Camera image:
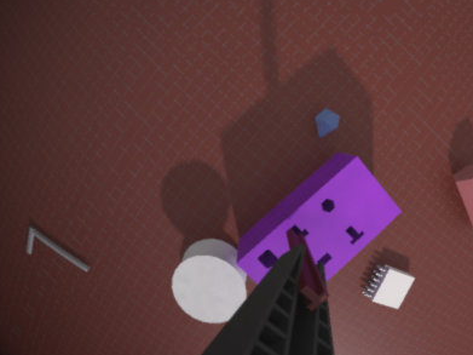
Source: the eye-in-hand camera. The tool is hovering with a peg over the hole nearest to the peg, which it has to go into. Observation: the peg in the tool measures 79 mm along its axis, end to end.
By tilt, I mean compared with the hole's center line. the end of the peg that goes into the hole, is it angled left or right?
right
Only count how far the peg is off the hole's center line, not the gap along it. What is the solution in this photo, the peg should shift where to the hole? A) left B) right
B
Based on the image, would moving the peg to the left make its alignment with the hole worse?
Yes
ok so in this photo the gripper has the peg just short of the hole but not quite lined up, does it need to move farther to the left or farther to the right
farther to the right
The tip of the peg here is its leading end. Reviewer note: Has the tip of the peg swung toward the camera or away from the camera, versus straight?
The tip has swung 2.0° away from the camera.
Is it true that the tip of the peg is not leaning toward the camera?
Yes
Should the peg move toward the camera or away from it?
away
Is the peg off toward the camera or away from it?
toward
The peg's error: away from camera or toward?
Toward the camera.
